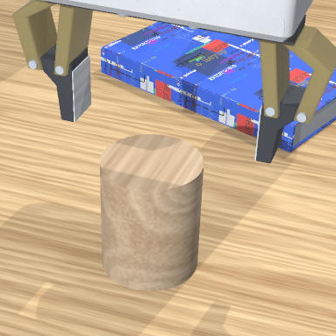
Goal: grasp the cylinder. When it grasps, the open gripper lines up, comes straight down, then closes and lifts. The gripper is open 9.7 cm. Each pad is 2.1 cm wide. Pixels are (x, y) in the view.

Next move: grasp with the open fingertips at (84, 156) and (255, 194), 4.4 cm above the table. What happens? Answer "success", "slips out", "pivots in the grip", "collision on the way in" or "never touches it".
success
